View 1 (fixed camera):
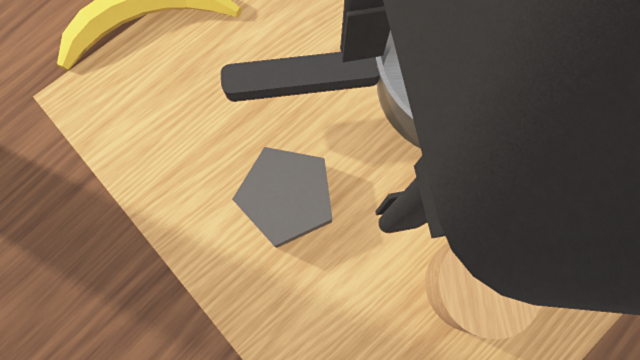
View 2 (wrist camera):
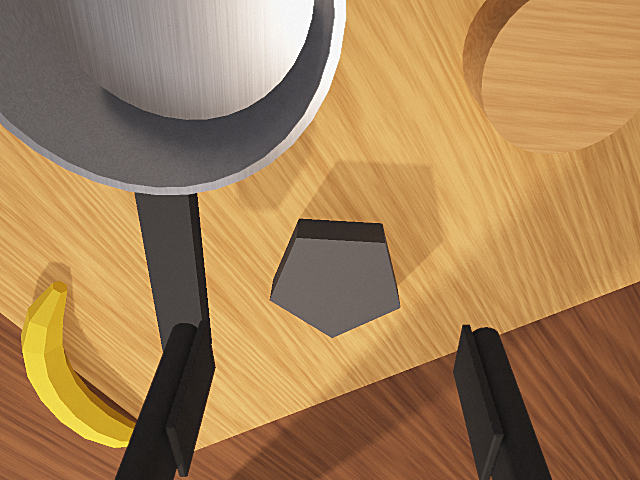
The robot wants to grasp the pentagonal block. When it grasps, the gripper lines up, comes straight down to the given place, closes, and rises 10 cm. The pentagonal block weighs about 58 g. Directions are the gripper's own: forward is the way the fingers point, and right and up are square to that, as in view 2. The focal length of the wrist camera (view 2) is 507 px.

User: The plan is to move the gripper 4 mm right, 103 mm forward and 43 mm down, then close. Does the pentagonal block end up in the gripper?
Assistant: Yes.
